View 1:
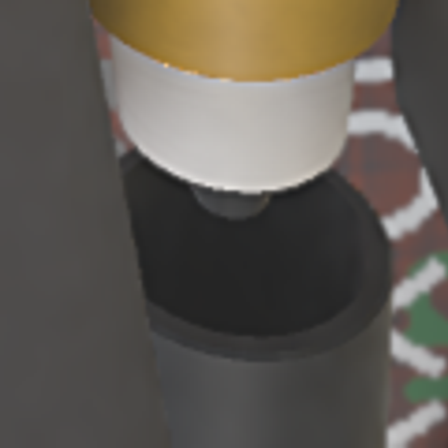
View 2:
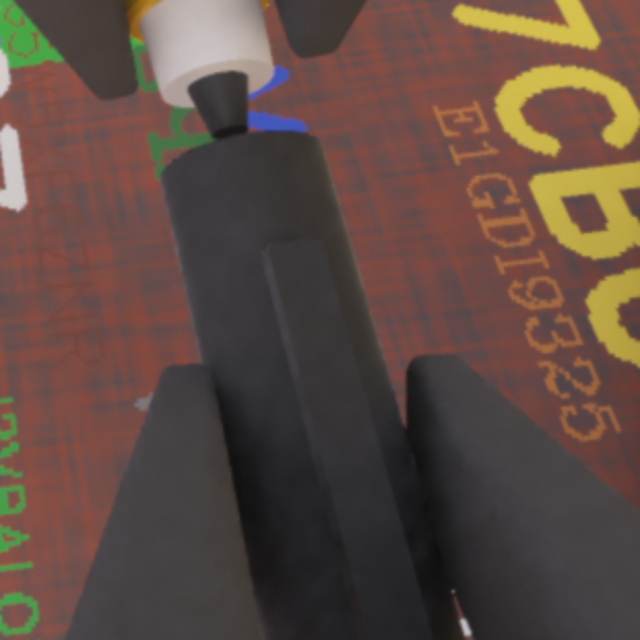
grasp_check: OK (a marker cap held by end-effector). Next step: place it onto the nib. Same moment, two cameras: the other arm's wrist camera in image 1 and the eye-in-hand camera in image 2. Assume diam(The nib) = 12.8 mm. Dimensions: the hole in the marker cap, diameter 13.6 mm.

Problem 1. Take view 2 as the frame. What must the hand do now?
It's lined up and straight, so slide it straight on.
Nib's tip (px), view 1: [230, 190]
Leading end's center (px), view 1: [234, 233]
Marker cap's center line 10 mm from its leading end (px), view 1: [233, 374]
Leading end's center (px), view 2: [239, 160]
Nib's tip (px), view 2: [230, 132]
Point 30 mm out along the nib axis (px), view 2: [310, 441]
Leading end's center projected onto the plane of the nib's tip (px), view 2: [232, 132]
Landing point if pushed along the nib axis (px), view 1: [234, 189]

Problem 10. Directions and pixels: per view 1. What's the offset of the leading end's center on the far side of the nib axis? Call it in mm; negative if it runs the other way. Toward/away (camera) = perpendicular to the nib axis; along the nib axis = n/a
0.1
